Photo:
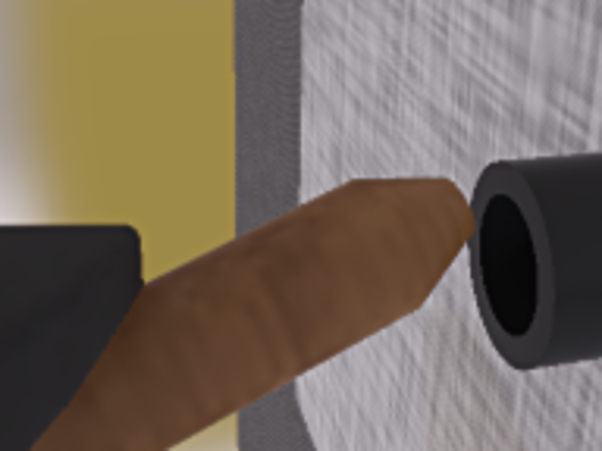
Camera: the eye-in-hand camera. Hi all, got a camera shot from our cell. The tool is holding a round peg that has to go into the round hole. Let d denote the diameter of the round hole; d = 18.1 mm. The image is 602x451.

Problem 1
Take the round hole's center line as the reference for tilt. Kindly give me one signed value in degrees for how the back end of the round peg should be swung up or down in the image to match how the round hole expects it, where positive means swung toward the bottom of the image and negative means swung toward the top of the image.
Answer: -21°
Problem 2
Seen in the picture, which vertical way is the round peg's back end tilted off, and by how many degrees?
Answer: Down, 21°
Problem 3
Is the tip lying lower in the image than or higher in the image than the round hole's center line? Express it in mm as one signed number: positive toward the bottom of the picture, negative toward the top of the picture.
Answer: -7.9
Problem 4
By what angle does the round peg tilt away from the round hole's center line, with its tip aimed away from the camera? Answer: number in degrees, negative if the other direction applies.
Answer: 1
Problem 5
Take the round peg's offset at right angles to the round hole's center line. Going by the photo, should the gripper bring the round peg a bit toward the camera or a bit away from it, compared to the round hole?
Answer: A bit away from the camera, 4.9 mm.
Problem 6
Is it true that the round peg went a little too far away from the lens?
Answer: No
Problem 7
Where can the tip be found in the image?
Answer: (456, 205)
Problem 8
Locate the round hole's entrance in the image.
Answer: (506, 264)
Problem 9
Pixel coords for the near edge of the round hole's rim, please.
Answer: (537, 263)
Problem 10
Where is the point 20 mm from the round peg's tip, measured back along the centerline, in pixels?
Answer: (311, 282)
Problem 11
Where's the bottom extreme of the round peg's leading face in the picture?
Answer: (470, 234)
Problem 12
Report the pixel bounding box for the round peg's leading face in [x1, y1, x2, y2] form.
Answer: [438, 176, 475, 234]
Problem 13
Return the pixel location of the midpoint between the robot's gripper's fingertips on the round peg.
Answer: (58, 396)
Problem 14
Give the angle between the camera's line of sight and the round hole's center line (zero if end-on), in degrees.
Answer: 67
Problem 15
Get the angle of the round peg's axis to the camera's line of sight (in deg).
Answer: 69
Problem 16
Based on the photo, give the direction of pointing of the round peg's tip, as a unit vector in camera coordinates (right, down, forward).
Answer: [0.84, -0.42, 0.34]
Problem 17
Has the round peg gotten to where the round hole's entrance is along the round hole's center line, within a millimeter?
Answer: No
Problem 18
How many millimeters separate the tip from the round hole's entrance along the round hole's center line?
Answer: 7.6 mm
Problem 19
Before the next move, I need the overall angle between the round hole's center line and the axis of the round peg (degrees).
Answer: 21
